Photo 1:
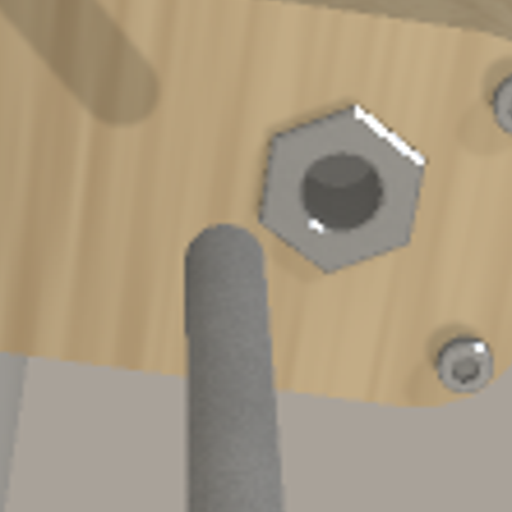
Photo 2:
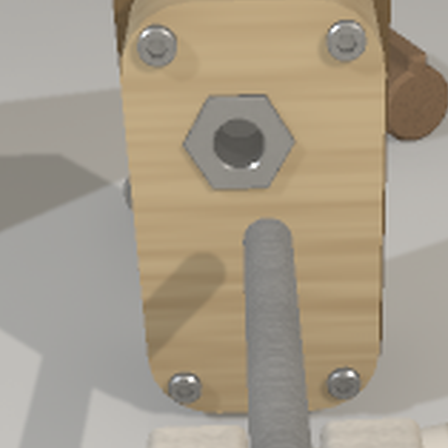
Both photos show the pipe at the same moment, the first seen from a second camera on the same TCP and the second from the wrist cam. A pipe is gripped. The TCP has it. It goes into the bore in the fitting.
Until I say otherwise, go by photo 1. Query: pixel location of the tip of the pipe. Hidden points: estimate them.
(224, 261)
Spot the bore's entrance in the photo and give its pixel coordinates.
(341, 194)
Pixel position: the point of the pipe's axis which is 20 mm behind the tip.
(229, 370)
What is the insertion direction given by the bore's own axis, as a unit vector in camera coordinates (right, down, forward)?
[0.00, -0.58, 0.81]
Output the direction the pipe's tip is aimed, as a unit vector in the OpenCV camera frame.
[-0.04, -0.60, 0.80]
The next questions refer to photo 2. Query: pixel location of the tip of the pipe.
(267, 240)
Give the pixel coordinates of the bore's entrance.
(239, 145)
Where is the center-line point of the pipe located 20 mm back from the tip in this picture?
(272, 309)
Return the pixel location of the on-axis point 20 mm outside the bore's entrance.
(238, 210)
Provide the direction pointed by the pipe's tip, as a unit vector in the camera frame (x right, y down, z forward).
[-0.04, -0.60, 0.80]
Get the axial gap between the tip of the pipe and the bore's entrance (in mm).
9.8
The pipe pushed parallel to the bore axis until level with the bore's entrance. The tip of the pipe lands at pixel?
(267, 208)
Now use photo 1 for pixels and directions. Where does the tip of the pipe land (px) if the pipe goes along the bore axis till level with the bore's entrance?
(226, 216)
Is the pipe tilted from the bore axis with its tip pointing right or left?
left
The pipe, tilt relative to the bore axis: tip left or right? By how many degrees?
2 deg left
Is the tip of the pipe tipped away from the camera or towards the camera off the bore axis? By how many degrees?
1 deg towards
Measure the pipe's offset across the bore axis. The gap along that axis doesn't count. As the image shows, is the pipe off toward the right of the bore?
No
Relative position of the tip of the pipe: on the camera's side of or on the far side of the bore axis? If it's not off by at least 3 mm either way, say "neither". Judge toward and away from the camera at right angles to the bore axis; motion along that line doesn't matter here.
neither
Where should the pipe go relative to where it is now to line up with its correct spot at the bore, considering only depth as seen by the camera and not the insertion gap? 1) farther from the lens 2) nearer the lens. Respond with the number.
2
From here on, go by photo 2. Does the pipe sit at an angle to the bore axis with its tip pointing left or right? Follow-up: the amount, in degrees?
1 deg left
